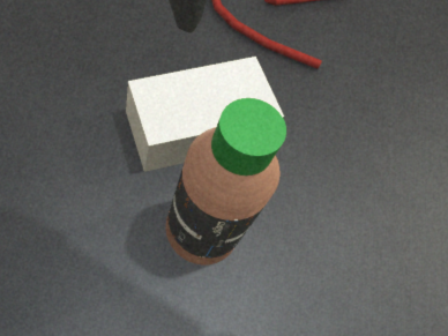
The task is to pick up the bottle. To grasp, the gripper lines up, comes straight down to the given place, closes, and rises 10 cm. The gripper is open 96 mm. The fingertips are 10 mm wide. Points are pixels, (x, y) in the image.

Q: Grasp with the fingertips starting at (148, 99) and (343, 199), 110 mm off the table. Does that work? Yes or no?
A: Yes
